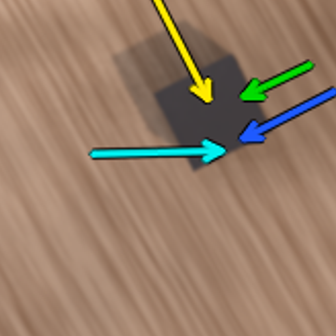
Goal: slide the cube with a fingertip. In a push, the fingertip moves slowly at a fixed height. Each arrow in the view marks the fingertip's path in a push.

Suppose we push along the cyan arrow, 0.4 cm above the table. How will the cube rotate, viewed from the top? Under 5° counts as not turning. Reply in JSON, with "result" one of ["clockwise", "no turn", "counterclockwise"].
{"result": "counterclockwise"}

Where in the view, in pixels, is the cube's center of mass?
(215, 111)

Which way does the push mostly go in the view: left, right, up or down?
right
